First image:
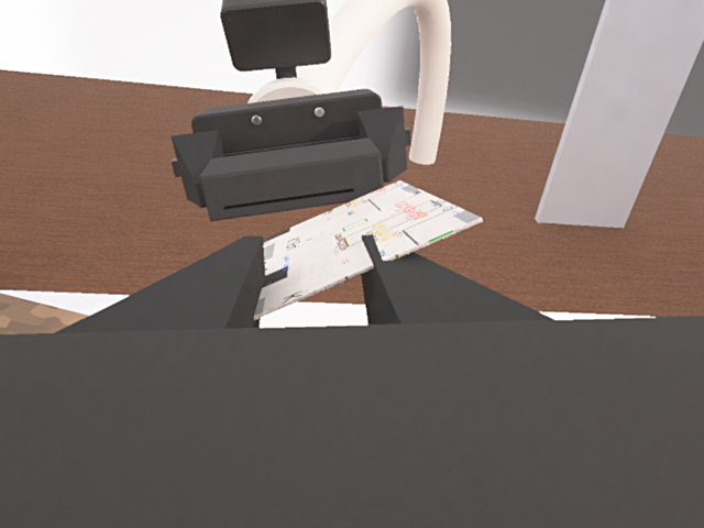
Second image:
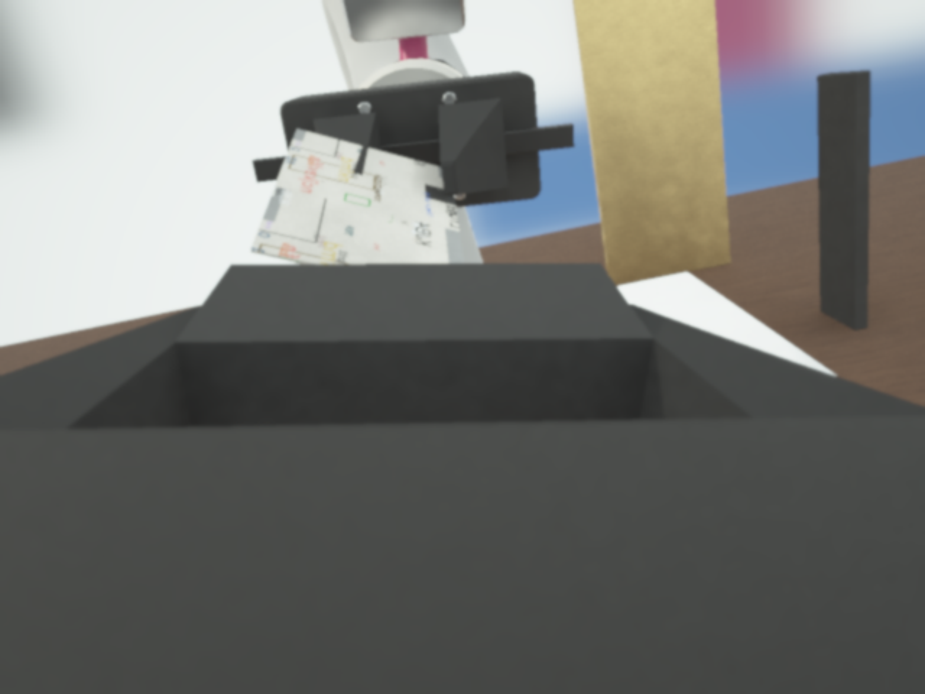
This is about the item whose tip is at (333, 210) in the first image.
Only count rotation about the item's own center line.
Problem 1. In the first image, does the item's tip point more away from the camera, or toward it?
Away
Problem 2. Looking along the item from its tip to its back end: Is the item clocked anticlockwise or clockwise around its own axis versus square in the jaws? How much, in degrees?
23 deg clockwise
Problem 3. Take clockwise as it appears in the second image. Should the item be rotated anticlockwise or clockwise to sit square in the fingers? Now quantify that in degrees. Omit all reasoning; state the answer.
23 deg anticlockwise
